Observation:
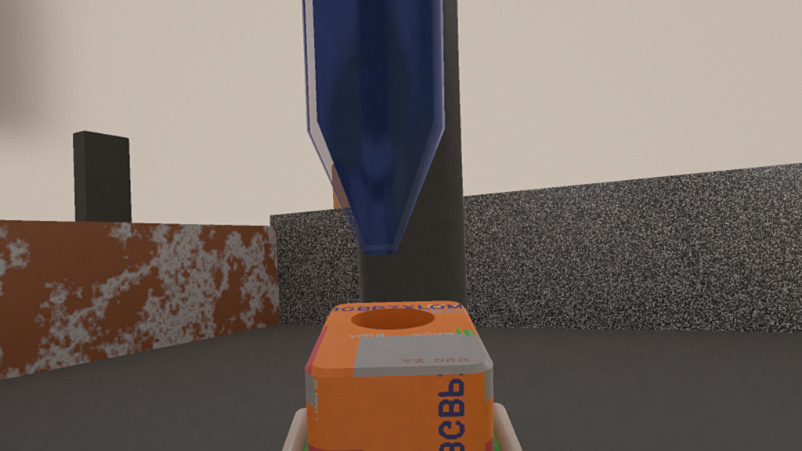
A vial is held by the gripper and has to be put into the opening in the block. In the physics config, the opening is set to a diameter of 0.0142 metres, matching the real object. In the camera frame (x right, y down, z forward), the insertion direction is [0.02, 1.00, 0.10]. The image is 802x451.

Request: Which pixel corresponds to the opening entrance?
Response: (392,318)
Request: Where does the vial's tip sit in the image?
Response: (379,252)
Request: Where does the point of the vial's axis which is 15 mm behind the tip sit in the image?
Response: (374,73)
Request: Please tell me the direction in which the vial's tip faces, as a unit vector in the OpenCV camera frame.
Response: [0.02, 1.00, 0.10]
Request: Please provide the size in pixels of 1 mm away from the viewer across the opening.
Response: 1.5
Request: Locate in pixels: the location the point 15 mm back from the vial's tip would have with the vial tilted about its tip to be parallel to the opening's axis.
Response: (374,73)
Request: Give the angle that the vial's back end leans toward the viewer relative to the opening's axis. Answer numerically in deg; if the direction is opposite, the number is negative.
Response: 0
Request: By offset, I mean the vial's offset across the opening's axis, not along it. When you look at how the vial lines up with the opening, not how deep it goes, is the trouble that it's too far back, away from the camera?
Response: No
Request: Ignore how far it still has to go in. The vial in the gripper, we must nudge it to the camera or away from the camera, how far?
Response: Away from the camera, 47 mm.
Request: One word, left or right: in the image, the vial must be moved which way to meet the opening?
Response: right
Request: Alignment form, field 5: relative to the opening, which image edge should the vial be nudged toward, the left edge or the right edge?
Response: Right edge
